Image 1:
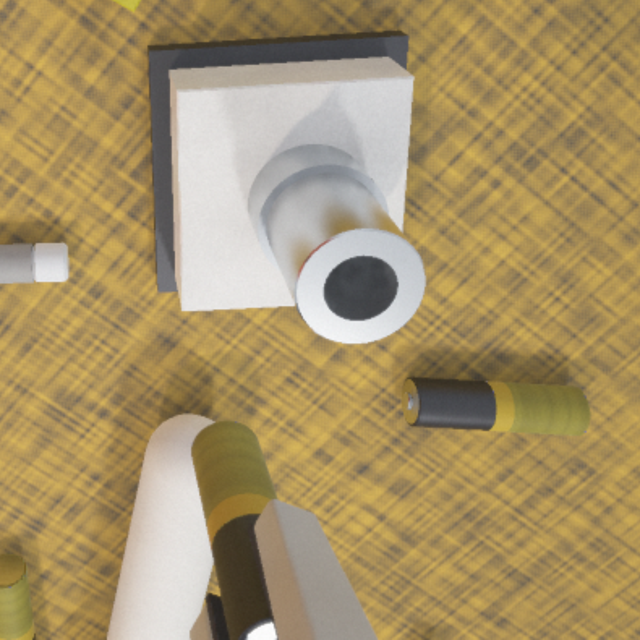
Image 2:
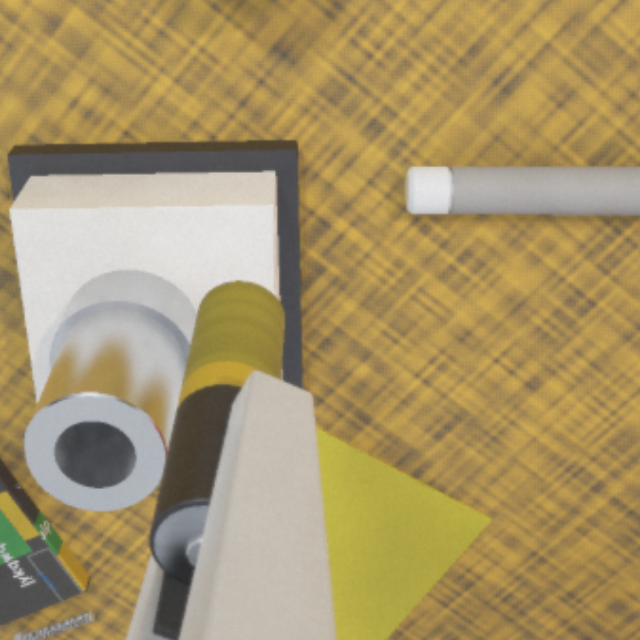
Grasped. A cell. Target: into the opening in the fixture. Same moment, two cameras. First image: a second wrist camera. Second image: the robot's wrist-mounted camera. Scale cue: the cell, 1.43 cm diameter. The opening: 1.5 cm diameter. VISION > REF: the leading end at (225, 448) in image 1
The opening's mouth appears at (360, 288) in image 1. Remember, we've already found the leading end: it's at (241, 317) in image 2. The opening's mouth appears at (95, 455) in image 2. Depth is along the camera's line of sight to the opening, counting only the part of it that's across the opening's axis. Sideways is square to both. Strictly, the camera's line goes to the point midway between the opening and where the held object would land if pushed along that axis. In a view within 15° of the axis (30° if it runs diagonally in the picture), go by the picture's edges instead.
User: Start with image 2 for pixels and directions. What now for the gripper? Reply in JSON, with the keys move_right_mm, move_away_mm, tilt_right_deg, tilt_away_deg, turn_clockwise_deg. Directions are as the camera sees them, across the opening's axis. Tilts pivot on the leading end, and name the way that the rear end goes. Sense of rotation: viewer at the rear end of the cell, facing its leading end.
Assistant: {"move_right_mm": -19.4, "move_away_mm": 38.5, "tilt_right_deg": 1, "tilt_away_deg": -3, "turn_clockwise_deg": 0}
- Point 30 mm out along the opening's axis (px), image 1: (412, 377)
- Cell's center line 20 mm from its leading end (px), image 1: (243, 516)
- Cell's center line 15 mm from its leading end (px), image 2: (233, 371)
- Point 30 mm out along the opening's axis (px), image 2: (58, 577)
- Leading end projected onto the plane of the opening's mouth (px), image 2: (243, 296)
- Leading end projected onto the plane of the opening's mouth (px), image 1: (220, 427)
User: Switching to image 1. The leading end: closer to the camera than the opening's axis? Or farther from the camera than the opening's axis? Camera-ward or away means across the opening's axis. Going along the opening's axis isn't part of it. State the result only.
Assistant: Farther
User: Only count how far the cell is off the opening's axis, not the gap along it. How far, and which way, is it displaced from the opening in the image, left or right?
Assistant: 37.1 mm left
